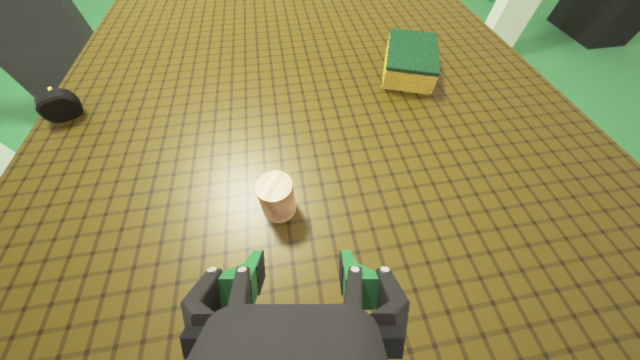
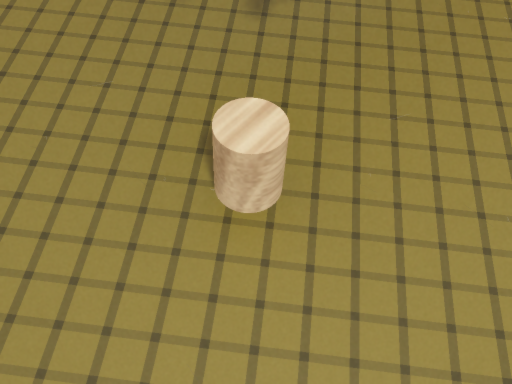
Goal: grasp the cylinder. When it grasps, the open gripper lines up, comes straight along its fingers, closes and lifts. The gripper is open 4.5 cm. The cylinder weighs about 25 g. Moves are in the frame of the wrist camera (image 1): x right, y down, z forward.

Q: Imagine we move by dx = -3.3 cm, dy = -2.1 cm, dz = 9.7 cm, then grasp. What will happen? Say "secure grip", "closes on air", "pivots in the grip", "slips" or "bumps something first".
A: secure grip

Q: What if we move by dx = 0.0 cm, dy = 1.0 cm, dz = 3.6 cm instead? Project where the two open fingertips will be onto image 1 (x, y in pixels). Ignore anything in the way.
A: (275, 261) and (335, 261)

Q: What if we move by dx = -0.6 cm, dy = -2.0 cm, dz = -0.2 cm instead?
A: (253, 230) and (329, 230)

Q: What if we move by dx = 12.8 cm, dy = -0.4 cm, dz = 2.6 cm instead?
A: (455, 246) and (518, 246)

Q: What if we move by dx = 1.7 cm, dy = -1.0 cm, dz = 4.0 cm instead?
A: (298, 232) and (357, 232)
